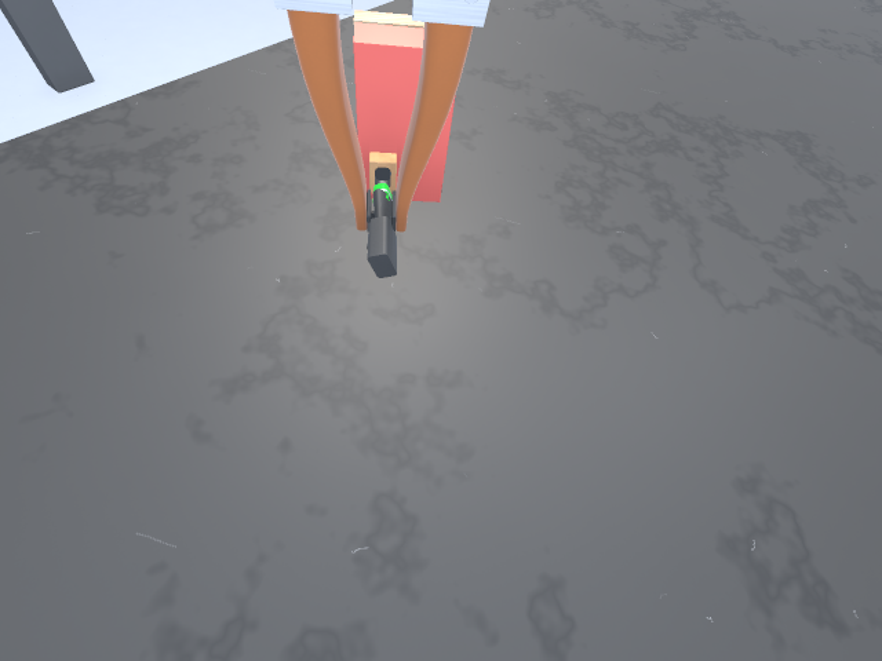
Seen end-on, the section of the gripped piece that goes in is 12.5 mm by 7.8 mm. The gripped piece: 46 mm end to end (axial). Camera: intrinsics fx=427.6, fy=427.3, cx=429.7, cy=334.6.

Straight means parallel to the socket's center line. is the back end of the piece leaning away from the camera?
yes

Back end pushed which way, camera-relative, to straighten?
Toward the camera.

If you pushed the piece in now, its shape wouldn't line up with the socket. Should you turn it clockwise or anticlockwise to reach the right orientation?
Turn it clockwise.

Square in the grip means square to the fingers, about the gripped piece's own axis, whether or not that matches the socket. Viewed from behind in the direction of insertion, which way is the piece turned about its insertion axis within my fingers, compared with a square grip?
Anticlockwise

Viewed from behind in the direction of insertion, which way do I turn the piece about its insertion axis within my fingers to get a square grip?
Clockwise

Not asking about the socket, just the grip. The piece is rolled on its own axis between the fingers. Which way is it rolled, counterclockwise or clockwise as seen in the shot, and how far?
Counterclockwise, 19°

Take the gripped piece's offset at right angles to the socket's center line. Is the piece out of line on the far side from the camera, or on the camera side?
On the far side from the camera, 3.0 mm.

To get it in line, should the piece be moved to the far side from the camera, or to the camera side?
To the camera side, 3.0 mm.
